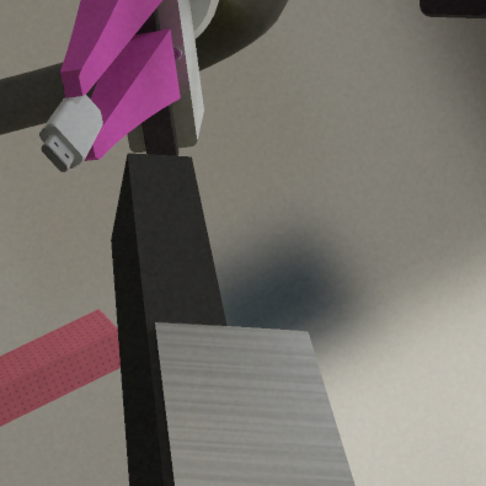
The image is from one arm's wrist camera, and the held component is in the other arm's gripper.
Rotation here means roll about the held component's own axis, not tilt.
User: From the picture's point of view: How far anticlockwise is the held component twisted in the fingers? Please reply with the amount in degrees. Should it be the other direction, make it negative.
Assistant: 31
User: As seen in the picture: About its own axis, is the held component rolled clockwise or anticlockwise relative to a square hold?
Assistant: anticlockwise
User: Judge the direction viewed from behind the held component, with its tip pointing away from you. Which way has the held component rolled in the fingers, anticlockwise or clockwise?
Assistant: clockwise
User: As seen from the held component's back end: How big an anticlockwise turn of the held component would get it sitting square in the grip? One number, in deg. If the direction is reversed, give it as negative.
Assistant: 31
